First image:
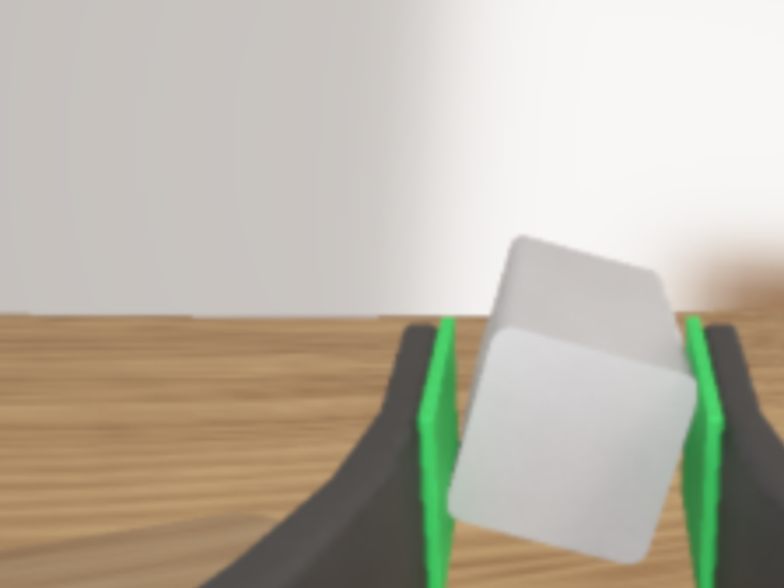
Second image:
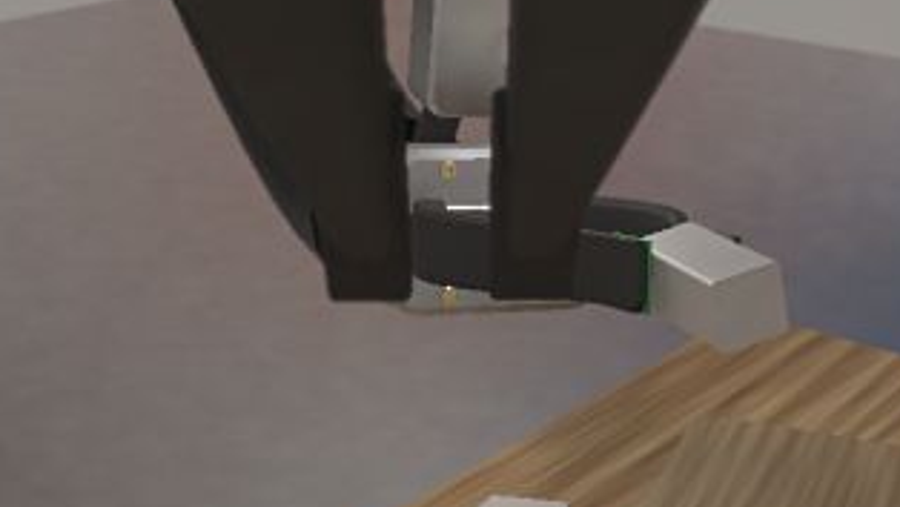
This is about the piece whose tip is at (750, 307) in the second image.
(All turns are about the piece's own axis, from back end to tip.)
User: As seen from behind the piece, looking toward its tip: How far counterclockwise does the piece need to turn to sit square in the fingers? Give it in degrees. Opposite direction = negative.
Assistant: 16
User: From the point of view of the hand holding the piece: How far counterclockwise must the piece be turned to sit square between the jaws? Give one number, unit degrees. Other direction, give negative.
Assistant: 16
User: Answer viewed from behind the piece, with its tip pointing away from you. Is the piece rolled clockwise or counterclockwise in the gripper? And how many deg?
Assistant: Clockwise, 16 degrees
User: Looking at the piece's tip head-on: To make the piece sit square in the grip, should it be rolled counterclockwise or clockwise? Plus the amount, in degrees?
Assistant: Clockwise, 16 degrees
